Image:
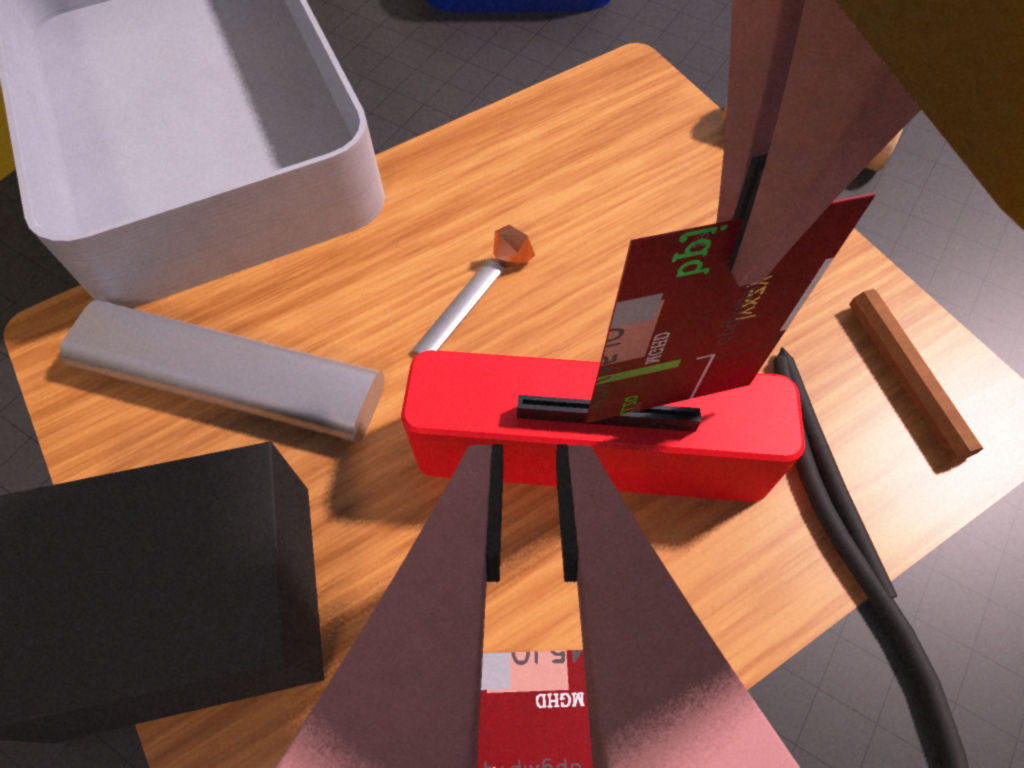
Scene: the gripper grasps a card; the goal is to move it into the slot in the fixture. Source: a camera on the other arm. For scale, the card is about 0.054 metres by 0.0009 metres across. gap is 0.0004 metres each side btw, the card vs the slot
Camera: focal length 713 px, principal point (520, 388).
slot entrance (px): (608, 407)
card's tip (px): (668, 402)
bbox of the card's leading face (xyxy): [589, 384, 745, 422]
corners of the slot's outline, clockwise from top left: (524, 399), (694, 411), (694, 416), (523, 404)
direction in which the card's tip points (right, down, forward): [-0.02, 0.46, 0.89]
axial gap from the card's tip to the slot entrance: 4.0 mm
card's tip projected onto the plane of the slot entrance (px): (666, 408)
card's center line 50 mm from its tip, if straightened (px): (703, 311)
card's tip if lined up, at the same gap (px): (609, 402)

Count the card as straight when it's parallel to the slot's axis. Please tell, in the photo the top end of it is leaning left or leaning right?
right

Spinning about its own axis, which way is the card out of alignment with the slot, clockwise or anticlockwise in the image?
It's out anticlockwise.

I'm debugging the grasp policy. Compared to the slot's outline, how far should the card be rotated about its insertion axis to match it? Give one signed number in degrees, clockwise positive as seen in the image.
20°
